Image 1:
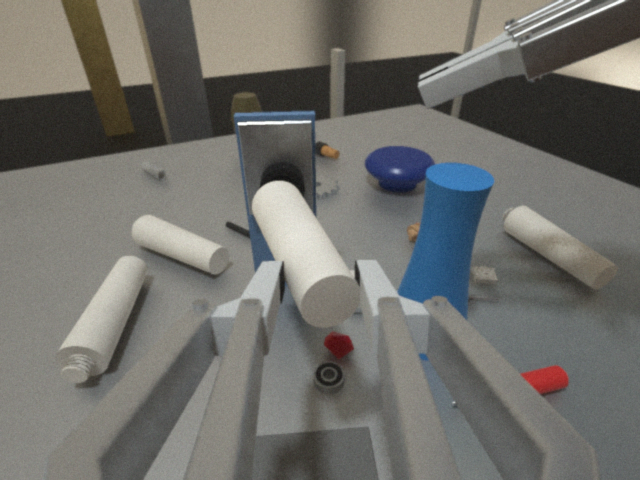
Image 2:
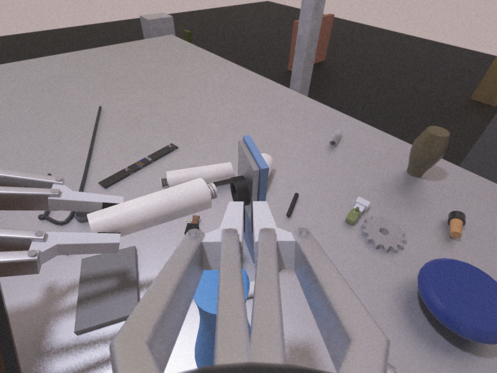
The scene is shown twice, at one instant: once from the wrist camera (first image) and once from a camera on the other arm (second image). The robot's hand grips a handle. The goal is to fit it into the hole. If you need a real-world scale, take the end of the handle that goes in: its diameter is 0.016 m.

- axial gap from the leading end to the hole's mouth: 18 mm
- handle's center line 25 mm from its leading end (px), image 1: (283, 215)
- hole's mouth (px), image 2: (233, 192)
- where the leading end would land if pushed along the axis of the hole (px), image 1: (275, 185)
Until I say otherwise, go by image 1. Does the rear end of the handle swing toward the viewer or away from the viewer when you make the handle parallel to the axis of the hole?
away
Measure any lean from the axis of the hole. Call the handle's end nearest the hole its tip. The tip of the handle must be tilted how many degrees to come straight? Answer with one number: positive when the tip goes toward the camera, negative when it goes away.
+7.2°
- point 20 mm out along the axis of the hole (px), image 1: (281, 205)
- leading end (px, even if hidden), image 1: (274, 198)
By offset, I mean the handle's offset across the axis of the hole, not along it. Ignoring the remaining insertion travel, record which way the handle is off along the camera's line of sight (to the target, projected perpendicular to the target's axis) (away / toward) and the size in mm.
Toward, 3 mm
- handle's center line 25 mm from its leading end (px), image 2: (189, 198)
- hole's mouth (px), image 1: (282, 190)
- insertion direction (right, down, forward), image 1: [-0.07, -0.57, 0.82]
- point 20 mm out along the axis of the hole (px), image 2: (213, 196)
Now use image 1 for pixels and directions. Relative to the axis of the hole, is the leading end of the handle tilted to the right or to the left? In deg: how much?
13.6 degrees left
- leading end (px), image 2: (214, 190)
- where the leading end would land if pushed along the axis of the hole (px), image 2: (232, 186)
